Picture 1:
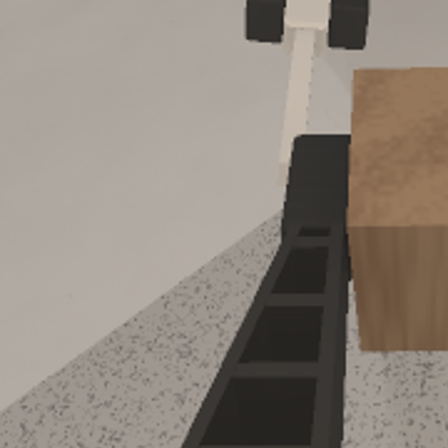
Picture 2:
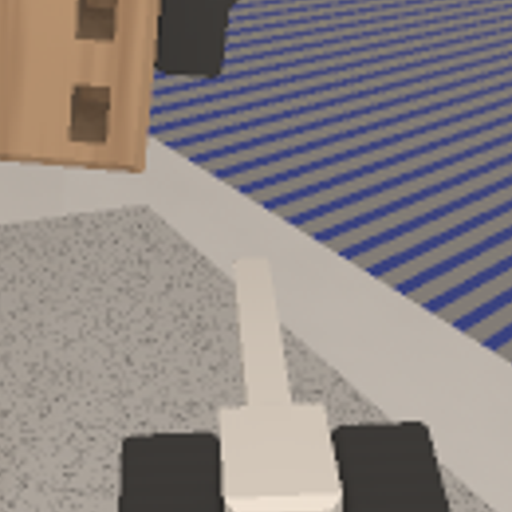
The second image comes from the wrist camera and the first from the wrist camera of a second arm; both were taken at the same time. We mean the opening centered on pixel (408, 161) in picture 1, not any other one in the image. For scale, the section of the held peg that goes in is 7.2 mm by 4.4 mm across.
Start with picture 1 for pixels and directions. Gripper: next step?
Twist the held peg 9 deg clockwise, as seen from its rear end. Shift the held peg 21 mm right and 19 mm closer to the camera. Then guide it straight in.

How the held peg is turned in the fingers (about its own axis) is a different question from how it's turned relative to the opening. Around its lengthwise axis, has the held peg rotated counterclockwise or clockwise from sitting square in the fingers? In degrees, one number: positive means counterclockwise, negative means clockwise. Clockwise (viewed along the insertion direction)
0
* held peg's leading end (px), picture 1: (289, 175)
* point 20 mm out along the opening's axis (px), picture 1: (405, 75)
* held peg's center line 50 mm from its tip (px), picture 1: (308, 5)
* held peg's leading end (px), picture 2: (251, 284)
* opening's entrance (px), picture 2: (89, 114)
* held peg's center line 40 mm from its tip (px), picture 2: (273, 458)
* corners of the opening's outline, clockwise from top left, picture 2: (72, 83), (111, 87), (106, 144), (68, 141)
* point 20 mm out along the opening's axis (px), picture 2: (77, 166)
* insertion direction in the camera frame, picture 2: [-0.01, -0.39, 0.92]
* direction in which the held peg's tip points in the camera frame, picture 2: [-0.01, -0.39, 0.92]
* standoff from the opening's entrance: 11 mm
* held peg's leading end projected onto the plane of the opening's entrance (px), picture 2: (247, 250)
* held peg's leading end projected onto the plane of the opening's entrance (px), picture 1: (284, 223)
